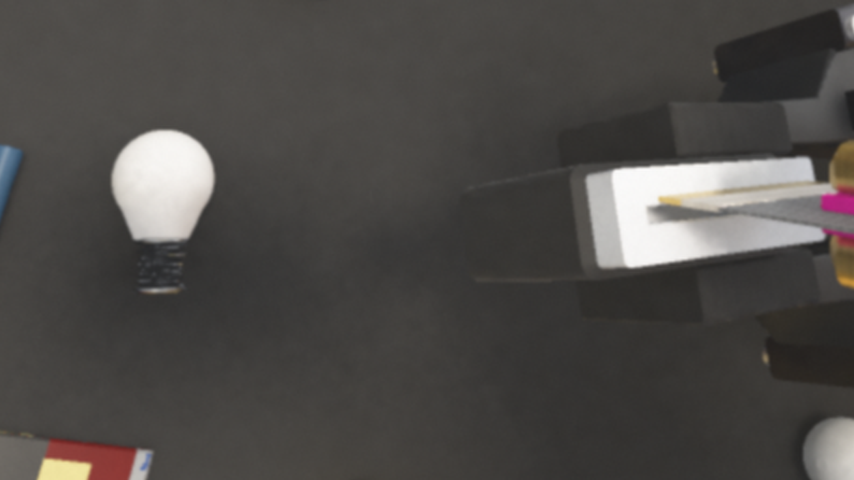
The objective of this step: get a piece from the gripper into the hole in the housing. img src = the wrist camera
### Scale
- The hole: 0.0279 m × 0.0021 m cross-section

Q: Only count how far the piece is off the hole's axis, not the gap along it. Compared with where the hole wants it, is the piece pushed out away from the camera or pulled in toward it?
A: Pushed out

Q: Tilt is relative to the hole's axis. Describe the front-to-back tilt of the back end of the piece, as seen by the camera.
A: Leaning toward the camera

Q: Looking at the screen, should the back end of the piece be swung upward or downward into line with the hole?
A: upward

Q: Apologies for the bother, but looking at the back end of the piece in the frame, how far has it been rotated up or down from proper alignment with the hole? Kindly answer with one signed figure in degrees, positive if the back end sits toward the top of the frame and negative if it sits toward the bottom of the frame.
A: -12°

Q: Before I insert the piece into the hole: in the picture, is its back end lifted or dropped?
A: Dropped

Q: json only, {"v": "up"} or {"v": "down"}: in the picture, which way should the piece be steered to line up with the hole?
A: {"v": "down"}

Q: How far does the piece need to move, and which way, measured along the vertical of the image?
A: 2.0 mm toward the bottom

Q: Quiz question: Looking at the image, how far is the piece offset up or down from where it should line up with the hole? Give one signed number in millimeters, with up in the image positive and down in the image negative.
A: +2.0 mm
